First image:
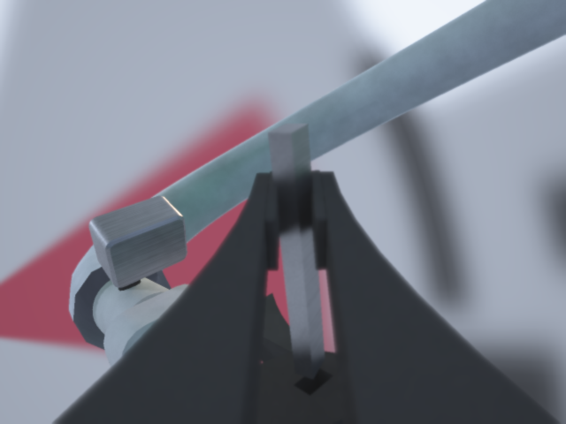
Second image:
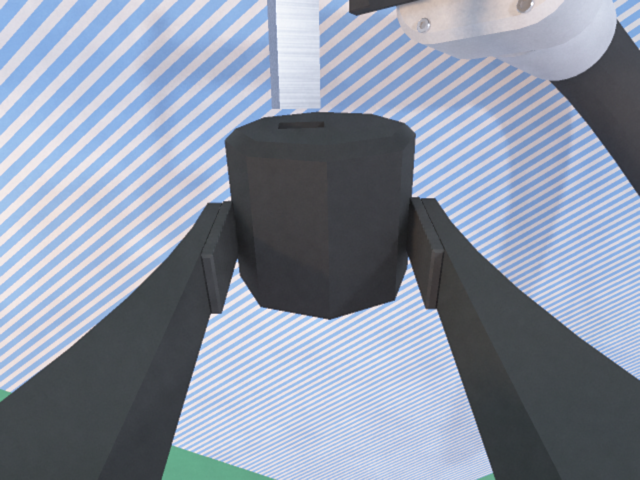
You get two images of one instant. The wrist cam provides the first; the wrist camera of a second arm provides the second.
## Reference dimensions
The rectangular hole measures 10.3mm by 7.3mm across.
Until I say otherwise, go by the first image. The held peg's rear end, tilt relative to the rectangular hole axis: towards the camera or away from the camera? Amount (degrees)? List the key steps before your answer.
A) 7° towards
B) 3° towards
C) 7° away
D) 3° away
If it were straight, the held peg would be seen about 52° from end-on
It's seen about 45° from end-on
Its rear end leans 52 - 45 = 7° towards the camera, so its tip points away from the camera
Final answer: A
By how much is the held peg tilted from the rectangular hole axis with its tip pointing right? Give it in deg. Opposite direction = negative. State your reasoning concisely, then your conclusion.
Tip at (310, 365)
50 mm back along its center line: (296, 219)
If it were straight, that would be at (281, 213)
The difference has a component of 14.0 px right
At about 3.78 px/mm, that's 14.0 / 3.78 = 3.7 mm
Its rear end leans asin(3.7 / 50) = 4° that way, so its tip points left
Final answer: -4
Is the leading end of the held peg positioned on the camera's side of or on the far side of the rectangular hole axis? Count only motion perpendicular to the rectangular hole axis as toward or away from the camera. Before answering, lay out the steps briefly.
The first image: tip at (310, 365), rectangular hole at (313, 380)
The second image: tip at (295, 108), rectangular hole at (301, 125)
Let g be the gap along the axis, d the offset away from the first image's camera, and s the offset to the right in the first image
s ≈ -0.1 mm
In the first image it looks 4.2 mm out along the axis: 0.77 g + 0.64 d = 4.2
In the second image it looks 3.5 mm out along the axis: 0.98 g - 0.15 d + 0.11 s = 3.5
Solving: g = 3.9 mm, d = 1.9 mm
Final answer: far side
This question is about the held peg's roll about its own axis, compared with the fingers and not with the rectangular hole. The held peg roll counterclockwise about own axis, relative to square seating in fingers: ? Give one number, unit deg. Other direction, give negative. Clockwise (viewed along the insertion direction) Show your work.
Across its tip, its midline runs from (301, 363) to (319, 368)
Square in the fingers, that would run from (300, 366) to (320, 365)
So it's rolled about 27° clockwise
Final answer: -27
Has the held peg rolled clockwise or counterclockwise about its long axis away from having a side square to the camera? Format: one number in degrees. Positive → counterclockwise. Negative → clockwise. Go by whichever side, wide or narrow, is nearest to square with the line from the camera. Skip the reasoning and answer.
-28
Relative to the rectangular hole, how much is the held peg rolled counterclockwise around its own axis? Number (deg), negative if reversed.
20
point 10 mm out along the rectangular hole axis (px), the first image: (308, 353)
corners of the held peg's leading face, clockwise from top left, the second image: (271, 108), (310, 108), (320, 108), (280, 109)
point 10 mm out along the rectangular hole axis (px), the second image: (299, 77)
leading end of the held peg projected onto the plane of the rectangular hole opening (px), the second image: (296, 126)
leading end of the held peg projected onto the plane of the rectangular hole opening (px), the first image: (312, 376)
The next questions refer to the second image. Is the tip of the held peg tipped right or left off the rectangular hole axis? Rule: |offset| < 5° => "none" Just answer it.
none
